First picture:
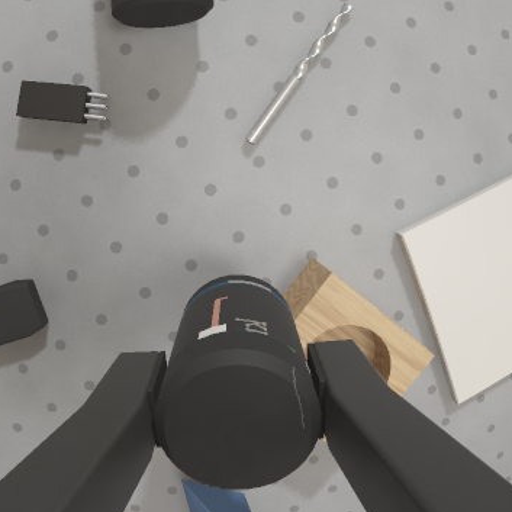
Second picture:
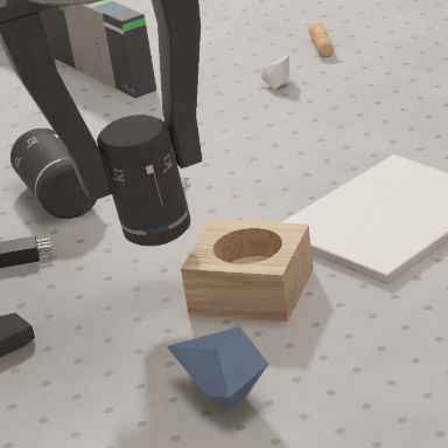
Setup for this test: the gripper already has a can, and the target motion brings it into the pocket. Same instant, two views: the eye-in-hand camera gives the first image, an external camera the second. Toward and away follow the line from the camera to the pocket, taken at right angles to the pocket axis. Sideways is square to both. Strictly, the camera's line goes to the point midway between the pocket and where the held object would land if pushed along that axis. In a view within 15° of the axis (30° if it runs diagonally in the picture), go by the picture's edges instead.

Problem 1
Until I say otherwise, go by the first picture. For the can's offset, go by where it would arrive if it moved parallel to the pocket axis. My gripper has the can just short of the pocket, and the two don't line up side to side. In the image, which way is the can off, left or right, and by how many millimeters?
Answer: Left, 21 mm
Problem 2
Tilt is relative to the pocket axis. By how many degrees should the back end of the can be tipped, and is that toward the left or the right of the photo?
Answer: 5.3°, toward the right.
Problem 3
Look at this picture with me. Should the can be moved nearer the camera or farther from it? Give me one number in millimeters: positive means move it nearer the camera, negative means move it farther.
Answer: -33 mm
